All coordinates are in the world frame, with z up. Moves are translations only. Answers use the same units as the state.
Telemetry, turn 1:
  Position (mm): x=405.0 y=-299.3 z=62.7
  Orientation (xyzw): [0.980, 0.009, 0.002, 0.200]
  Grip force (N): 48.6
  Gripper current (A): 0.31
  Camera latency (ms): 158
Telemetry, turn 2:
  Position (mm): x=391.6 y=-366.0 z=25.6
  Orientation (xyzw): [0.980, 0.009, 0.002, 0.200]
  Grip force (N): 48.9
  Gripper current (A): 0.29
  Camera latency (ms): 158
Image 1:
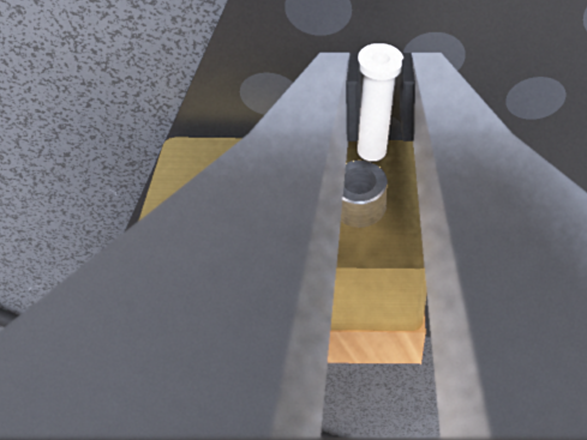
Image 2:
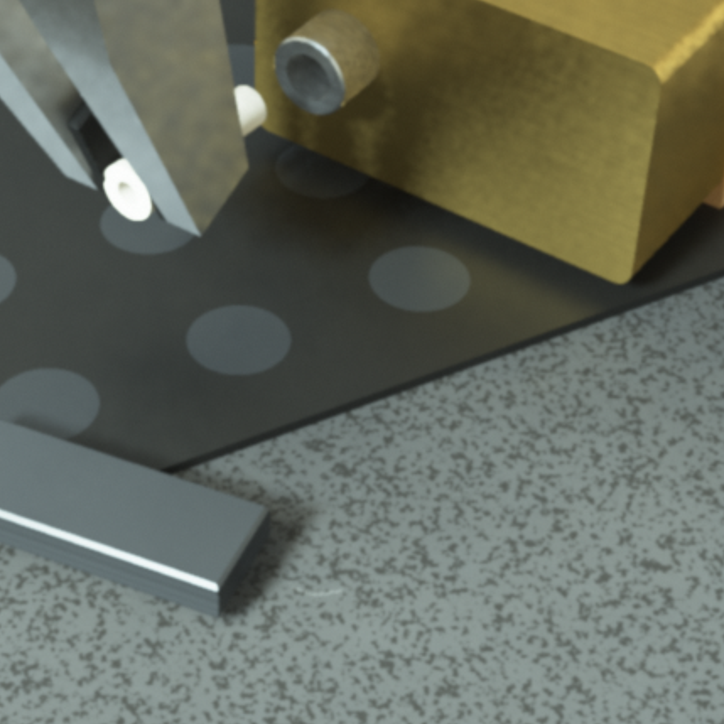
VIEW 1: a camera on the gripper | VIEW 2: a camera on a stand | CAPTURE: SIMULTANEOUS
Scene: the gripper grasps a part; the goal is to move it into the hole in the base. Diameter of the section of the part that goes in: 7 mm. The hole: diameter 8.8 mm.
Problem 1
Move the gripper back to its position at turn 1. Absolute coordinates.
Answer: x=405.0 y=-299.3 z=62.7
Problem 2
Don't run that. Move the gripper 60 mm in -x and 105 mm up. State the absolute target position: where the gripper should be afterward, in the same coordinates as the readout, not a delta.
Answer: x=331.6 y=-366.0 z=130.6
